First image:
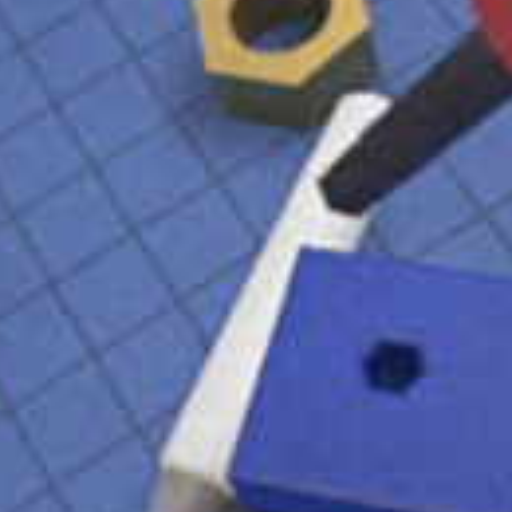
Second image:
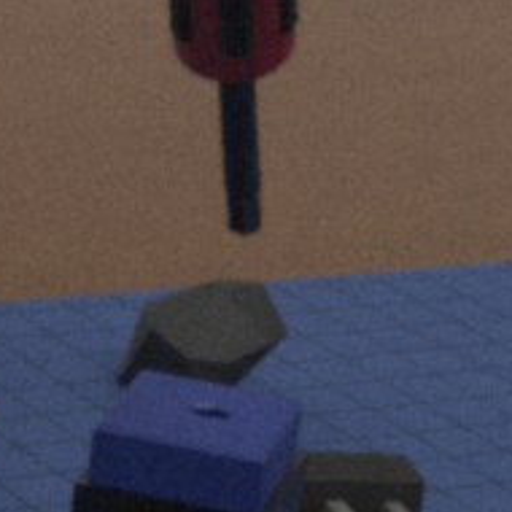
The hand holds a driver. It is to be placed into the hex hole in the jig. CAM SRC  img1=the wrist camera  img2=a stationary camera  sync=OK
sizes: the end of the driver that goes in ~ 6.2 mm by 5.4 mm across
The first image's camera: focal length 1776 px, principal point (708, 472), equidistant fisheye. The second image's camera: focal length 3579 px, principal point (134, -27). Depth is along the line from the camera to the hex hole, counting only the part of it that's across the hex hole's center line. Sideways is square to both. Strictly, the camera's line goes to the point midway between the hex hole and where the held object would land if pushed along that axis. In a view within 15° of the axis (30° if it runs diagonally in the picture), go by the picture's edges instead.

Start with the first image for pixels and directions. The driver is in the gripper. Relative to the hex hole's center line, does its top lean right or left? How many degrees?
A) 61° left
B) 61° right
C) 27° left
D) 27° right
D
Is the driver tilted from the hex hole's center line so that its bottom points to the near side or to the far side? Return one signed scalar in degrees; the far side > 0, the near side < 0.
21
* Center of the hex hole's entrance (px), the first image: (391, 364)
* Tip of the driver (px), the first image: (344, 190)
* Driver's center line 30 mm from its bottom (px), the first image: (489, 67)
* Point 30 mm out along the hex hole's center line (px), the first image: (344, 224)
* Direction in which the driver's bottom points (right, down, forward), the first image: [-0.55, 0.19, 0.81]
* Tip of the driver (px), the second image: (245, 224)
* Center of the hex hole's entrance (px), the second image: (210, 410)
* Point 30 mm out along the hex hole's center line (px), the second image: (233, 242)
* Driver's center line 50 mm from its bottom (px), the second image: (233, 17)
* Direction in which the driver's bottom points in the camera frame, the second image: [0.06, 0.71, 0.71]
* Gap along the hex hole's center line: 33.5 mm
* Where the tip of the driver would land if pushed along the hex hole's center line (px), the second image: (219, 412)
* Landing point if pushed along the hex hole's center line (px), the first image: (396, 351)
